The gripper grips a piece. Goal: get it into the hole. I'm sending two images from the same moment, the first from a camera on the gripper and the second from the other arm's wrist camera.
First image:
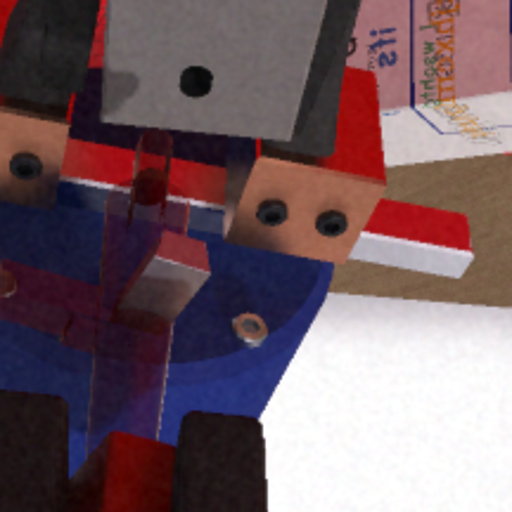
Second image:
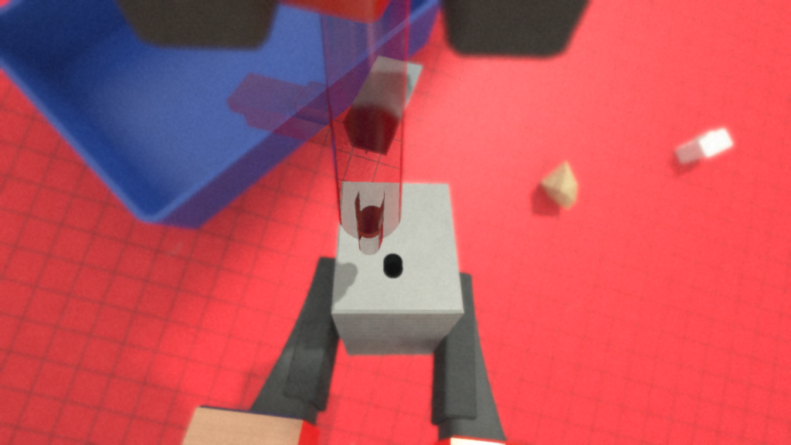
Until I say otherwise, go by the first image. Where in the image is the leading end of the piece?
(154, 142)

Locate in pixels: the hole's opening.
(196, 82)

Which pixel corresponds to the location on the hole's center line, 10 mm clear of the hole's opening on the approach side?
(190, 157)

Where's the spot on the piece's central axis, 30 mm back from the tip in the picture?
(123, 424)

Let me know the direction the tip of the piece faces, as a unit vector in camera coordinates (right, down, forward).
[0.09, -0.81, 0.58]

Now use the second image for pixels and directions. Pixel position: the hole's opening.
(393, 265)

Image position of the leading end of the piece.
(371, 242)

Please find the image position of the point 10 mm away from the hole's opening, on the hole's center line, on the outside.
(396, 236)

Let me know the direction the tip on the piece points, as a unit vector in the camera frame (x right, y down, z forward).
[-0.05, 0.52, 0.86]

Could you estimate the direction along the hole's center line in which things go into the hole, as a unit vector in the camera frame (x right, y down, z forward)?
[-0.05, 0.51, 0.86]

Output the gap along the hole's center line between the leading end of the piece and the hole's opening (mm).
8.4 mm

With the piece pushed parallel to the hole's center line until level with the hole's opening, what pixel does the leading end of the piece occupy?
(371, 266)

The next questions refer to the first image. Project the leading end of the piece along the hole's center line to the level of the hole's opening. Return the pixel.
(160, 79)

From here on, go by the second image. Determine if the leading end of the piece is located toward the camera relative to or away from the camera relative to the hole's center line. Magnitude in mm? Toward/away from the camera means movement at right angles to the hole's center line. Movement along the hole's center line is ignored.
toward, 0.3 mm

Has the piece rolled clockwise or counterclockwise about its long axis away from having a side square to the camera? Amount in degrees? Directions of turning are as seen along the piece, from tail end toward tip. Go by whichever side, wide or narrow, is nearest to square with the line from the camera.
clockwise, 20°

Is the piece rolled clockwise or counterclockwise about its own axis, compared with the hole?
clockwise

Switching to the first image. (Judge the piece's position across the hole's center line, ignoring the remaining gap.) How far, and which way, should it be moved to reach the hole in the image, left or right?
3.5 mm right

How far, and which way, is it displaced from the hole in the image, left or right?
3.5 mm left
